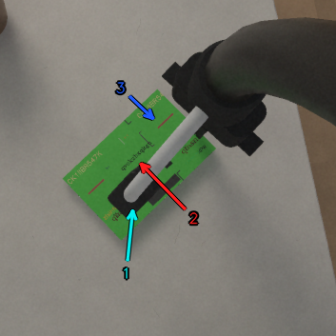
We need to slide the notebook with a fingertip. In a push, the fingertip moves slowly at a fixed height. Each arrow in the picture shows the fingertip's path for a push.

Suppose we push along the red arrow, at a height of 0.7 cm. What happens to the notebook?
It slides along with almost no turn.
